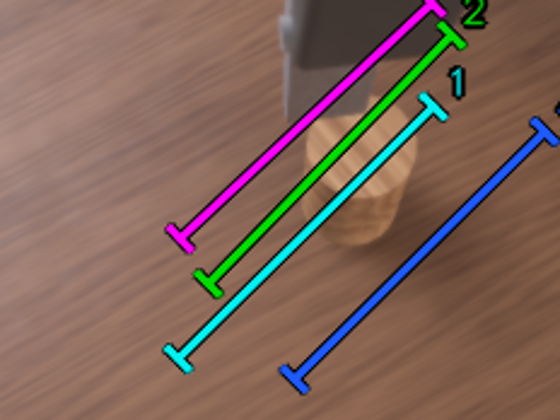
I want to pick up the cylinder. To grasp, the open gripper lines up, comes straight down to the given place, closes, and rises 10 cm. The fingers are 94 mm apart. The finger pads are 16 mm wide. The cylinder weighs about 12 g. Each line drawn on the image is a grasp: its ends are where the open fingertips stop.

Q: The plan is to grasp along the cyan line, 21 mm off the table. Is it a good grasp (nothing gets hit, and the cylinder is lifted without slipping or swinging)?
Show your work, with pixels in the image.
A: Open fingertips: [178, 358] and [433, 106]
Way in: clear.
The fingers overlap it by 15 mm from their tips.
Width at the pads: 25 mm
Once gripped, the pads press on it head-on.
Weight: about 12 g
Center of mass: [355, 175], 2 mm horizontally from the middle of where it's gripped
The pads can hold that.
Answer: Yes
